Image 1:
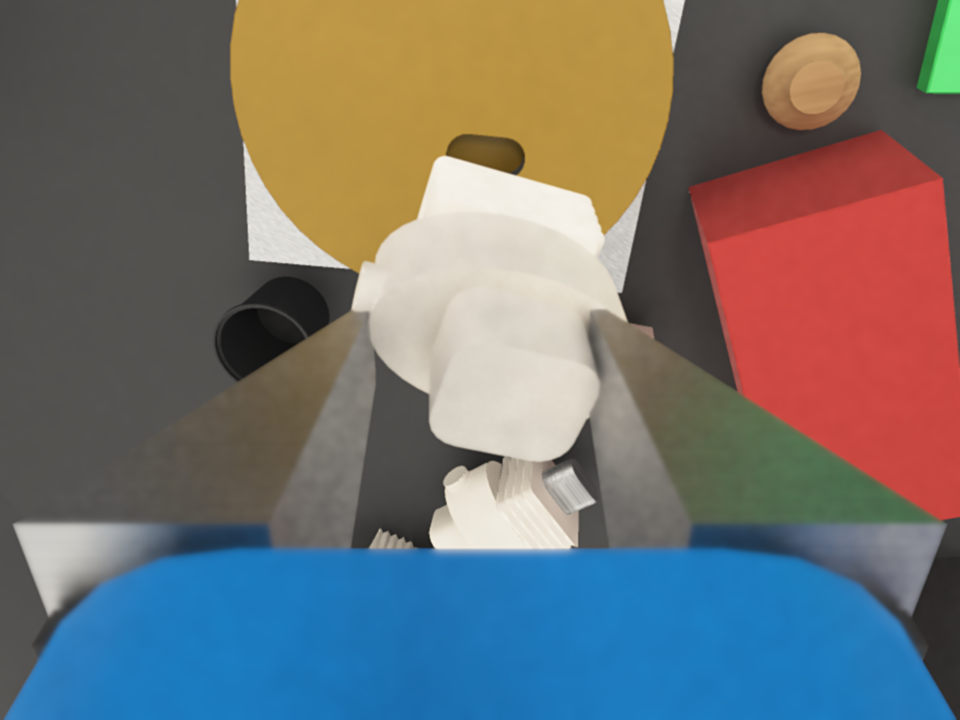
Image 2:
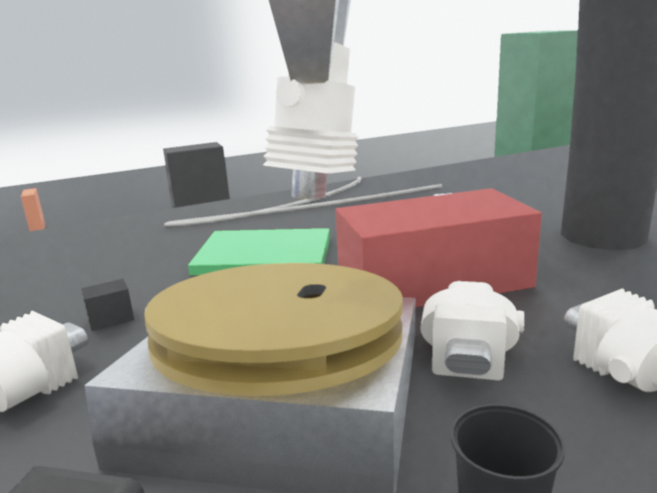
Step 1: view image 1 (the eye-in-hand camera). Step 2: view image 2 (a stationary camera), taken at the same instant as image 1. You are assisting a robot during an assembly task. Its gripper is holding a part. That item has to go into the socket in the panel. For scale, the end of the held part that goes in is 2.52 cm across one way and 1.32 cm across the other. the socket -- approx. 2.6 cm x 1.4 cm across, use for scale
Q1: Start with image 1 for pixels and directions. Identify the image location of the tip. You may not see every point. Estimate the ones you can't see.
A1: (489, 215)

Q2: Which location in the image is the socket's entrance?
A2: (485, 157)

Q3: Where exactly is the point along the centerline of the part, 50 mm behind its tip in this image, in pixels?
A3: (502, 320)

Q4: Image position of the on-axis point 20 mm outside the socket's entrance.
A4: (486, 176)

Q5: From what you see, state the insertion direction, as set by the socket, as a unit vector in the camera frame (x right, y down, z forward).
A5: [-0.01, -0.52, 0.86]

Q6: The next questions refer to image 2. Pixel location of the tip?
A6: (308, 196)

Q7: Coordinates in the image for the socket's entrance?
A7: (311, 291)

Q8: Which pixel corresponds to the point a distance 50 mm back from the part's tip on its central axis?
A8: (316, 102)

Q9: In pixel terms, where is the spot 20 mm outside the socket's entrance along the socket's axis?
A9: (310, 256)

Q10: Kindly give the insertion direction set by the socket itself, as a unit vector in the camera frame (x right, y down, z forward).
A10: [0.03, 0.97, 0.23]

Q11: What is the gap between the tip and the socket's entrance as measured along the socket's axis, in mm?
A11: 53.8 mm

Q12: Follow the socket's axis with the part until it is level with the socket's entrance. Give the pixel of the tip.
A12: (311, 291)

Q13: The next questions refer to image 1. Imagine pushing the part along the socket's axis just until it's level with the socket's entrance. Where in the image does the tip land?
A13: (485, 157)

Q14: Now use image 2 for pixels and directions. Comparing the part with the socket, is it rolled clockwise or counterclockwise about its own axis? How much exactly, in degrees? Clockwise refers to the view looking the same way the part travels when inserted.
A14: clockwise, 12°

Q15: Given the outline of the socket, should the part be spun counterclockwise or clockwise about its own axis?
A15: counterclockwise

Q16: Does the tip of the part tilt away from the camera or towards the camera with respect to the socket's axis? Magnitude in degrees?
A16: towards, 1°

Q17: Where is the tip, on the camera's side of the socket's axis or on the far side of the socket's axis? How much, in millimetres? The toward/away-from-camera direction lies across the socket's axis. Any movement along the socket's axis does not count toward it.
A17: 0.0 mm

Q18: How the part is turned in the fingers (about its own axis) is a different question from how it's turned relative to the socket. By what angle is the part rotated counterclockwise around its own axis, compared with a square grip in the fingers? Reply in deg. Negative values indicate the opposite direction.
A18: -18

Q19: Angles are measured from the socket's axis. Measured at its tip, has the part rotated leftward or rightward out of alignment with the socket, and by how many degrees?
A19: Leftward, 7°

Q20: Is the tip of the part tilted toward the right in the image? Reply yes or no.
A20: no
